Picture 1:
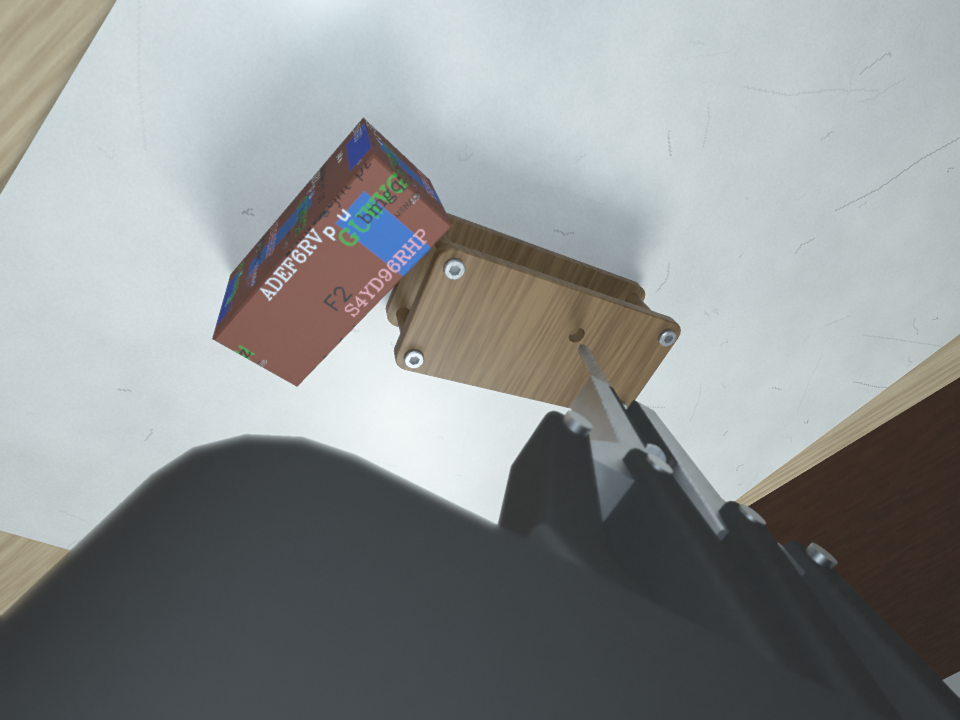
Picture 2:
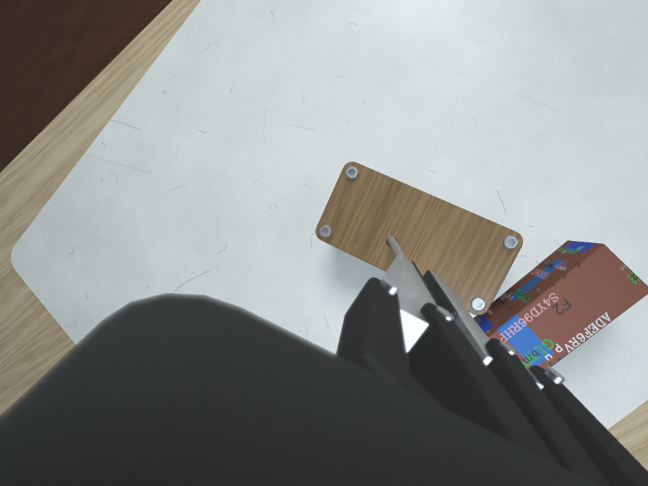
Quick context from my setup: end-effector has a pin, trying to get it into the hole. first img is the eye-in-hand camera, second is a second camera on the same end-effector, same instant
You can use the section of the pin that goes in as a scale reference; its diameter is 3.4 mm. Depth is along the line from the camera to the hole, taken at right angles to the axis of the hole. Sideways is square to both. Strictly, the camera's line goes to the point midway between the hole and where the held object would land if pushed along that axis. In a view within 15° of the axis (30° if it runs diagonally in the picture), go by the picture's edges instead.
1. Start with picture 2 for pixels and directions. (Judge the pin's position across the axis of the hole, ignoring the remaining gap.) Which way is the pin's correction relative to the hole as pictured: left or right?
Right

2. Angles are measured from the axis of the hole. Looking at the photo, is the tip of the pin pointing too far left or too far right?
It's pointing too far left.

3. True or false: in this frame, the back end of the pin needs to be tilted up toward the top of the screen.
True

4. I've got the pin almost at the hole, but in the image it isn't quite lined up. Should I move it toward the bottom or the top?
bottom

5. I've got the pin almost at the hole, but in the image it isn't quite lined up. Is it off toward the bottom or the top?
top

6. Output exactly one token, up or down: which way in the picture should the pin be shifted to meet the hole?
down
